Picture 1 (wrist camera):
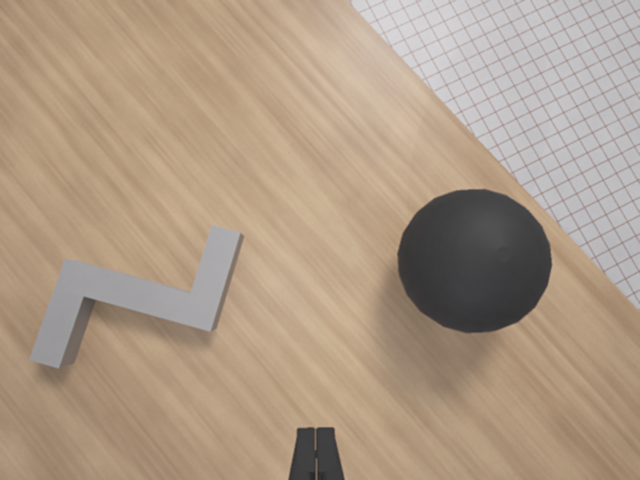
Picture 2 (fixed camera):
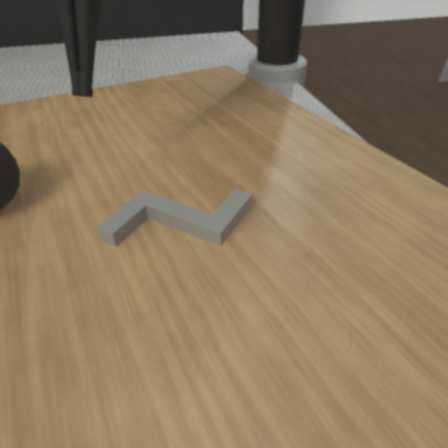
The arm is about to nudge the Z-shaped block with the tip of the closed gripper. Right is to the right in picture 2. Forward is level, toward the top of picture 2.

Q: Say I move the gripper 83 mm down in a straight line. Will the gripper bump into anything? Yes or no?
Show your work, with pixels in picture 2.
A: Path of the gripper's tip: (82, 96) to (108, 184)
Height above the table: 75 mm to -9 mm
After 73 mm, a finger hits the table at (102, 173).
Answer: Yes
